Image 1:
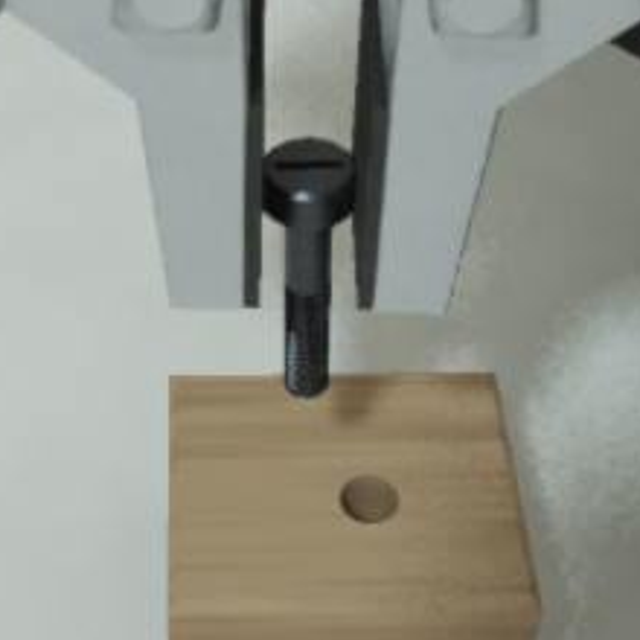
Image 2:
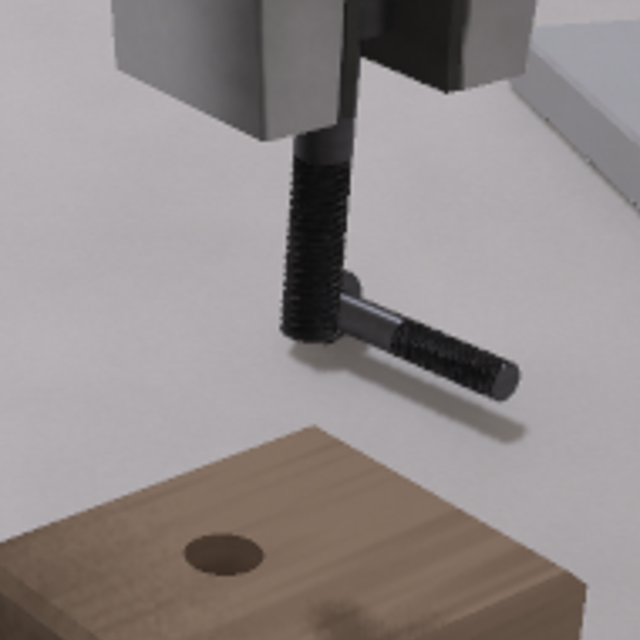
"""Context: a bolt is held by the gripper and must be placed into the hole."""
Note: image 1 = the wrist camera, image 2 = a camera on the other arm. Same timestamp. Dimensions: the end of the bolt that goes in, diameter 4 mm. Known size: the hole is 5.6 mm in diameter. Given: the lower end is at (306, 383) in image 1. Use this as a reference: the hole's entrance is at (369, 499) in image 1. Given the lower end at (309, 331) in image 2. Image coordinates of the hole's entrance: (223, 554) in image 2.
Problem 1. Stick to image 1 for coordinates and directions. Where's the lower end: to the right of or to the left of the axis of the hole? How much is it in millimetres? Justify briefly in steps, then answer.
Lower end at (306, 383), hole at (369, 499)
Gap along the axis ≈ 15.4 mm
Pushed straight in, it lands at (300, 496)
Its miss has a component of 69.0 px left
Scale that way ≈ 10.83 px/mm
Offset = 69.0 / 10.83 = 6.4 mm
=> 6.4 mm left

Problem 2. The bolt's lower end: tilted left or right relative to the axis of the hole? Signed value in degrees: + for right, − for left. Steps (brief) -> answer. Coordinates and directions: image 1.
Lower end at (306, 383)
20 mm back along its center line: (308, 211)
If it were straight, that would be at (314, 211)
The difference has a component of 6.5 px left
At about 12.67 px/mm, that's 6.5 / 12.67 = 0.5 mm
Its back end leans asin(0.5 / 20) = 1° that way, so its lower end points right
=> 1
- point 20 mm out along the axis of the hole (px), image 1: (383, 350)
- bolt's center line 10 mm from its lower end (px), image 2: (319, 192)
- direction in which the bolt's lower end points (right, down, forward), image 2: [-0.02, 0.86, 0.50]
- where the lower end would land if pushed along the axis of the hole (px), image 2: (297, 529)
